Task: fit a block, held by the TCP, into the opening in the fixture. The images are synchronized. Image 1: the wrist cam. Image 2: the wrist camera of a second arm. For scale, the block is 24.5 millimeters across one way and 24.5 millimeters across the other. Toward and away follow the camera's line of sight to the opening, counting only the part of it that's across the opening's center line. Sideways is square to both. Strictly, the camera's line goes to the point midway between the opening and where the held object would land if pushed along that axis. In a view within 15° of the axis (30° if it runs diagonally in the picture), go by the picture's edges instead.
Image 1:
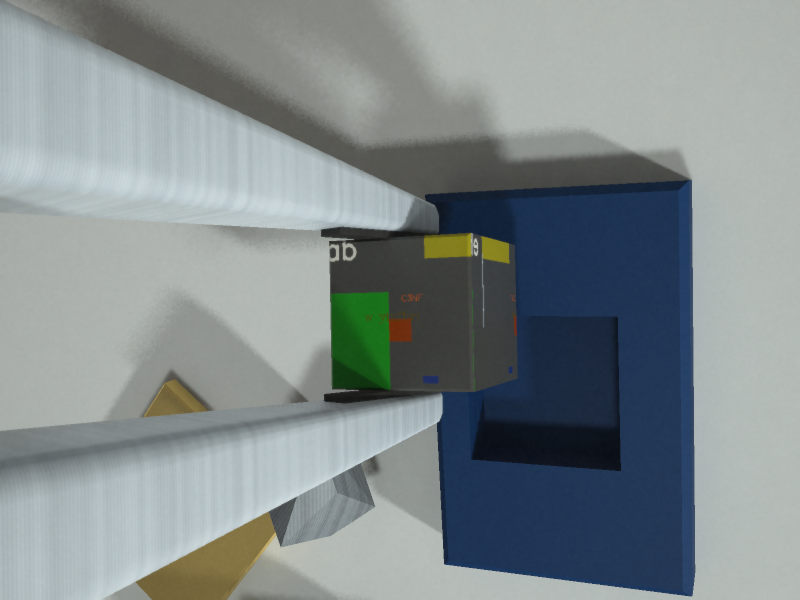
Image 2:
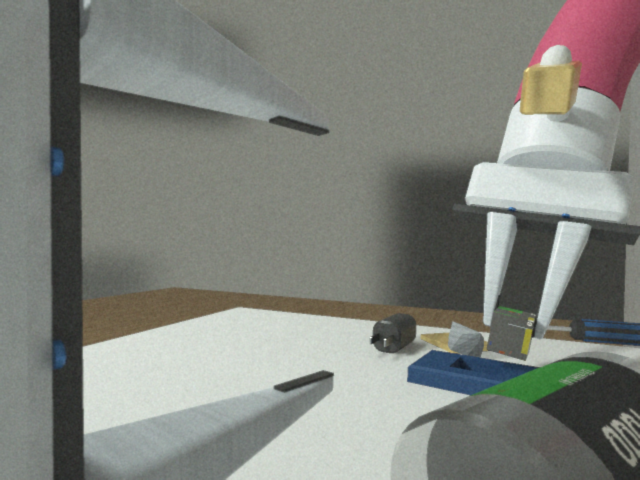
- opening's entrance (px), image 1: [540, 391]
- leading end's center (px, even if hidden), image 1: [453, 312]
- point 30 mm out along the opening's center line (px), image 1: [500, 436]
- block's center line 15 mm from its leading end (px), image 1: [426, 313]
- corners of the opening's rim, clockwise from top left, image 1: [464, 315], [617, 316], [620, 471], [471, 459]
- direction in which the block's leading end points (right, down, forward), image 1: [0.38, 0.01, 0.92]
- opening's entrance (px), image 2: [477, 365]
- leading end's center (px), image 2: [507, 351]
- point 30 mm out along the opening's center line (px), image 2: [478, 321]
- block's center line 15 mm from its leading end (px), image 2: [512, 330]
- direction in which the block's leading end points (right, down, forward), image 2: [-0.14, 0.98, 0.11]
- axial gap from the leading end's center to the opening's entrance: 9.3 mm
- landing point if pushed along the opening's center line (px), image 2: [507, 364]
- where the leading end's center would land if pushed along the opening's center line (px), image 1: [468, 305]
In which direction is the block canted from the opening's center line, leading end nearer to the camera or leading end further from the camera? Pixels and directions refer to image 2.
further
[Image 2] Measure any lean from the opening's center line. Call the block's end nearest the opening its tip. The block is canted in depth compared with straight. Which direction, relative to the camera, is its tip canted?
Away from the camera
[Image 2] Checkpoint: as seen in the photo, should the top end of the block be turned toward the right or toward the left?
left
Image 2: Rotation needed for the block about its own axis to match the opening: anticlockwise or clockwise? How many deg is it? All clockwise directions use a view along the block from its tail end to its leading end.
1 degree clockwise
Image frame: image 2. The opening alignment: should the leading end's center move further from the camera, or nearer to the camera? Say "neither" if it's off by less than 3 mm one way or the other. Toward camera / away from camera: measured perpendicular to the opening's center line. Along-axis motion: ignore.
nearer
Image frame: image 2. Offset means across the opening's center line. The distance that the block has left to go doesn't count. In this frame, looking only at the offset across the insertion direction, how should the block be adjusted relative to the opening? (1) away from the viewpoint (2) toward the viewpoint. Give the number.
2
